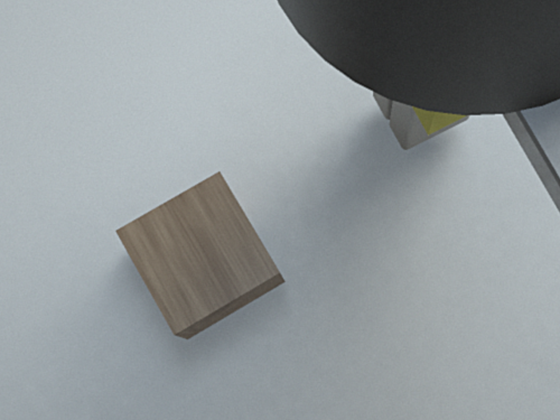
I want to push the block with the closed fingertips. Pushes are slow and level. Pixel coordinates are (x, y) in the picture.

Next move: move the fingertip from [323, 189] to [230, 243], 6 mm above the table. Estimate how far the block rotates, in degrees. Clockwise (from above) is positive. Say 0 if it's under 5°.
0

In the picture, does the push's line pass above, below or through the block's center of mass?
Through it
